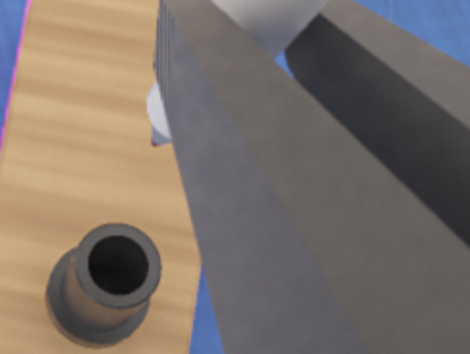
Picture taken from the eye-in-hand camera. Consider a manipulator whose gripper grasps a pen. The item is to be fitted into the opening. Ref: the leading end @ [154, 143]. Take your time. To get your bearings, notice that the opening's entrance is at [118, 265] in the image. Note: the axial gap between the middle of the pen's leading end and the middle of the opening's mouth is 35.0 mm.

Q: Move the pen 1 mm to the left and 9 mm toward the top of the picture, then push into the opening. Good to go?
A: Not yet. That move goes the wrong way. Swing the pen's rear end 2.0° toward the top of the picture, pivoting on its leading end. Move the pen 1 mm to the left and 9 mm toward the bottom of the picture. Then guide it straight in.
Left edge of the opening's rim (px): [87, 265]
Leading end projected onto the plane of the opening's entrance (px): [120, 204]
